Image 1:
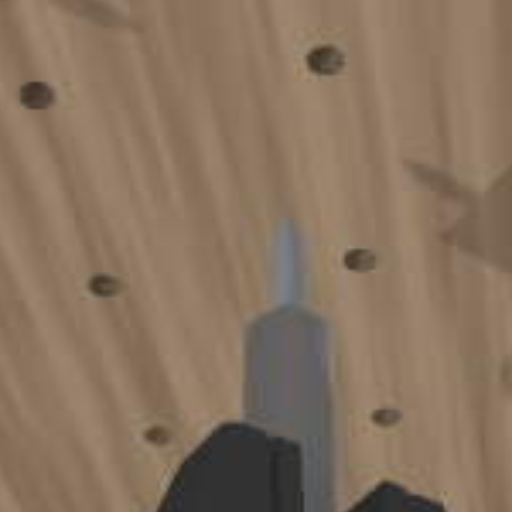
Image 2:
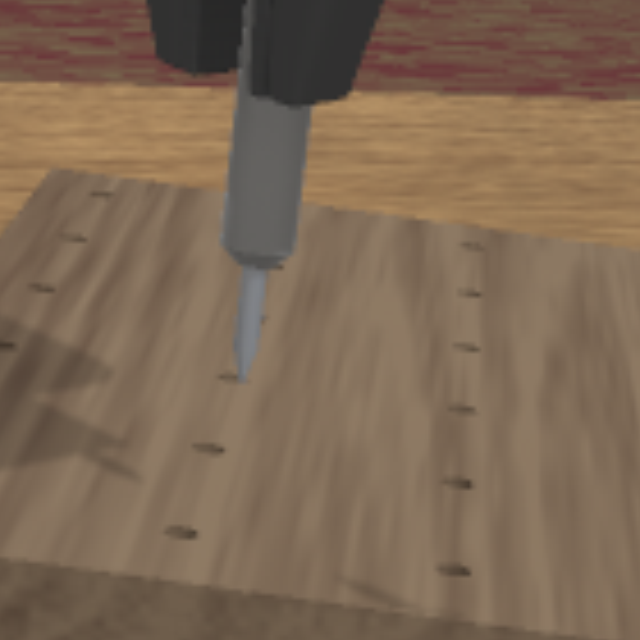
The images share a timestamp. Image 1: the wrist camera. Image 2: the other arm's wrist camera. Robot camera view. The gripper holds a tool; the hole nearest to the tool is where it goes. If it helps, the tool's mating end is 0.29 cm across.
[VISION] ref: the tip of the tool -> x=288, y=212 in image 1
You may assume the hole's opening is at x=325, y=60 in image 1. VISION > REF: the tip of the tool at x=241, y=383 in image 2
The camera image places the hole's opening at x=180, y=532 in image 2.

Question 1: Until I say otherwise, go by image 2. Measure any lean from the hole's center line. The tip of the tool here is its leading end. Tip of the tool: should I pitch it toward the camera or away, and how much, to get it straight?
Away, 2°
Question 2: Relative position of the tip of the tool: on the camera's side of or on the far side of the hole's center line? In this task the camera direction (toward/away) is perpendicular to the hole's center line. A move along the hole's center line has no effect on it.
Far side
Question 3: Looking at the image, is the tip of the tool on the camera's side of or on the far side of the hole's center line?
Far side
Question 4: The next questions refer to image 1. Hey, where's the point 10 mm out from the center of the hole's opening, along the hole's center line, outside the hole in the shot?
x=327, y=124
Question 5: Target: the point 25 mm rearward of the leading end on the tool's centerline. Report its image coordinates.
x=288, y=416
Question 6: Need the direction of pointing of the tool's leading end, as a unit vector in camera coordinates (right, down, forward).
[0.02, -0.81, 0.58]
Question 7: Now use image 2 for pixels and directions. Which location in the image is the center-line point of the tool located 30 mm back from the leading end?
x=271, y=121
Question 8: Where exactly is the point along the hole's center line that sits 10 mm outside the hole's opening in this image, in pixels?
x=189, y=450
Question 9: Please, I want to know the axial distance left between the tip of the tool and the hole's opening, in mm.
17.2 mm
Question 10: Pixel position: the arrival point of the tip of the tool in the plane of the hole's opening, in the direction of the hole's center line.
x=225, y=524
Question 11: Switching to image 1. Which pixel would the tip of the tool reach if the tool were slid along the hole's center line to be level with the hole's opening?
x=288, y=99
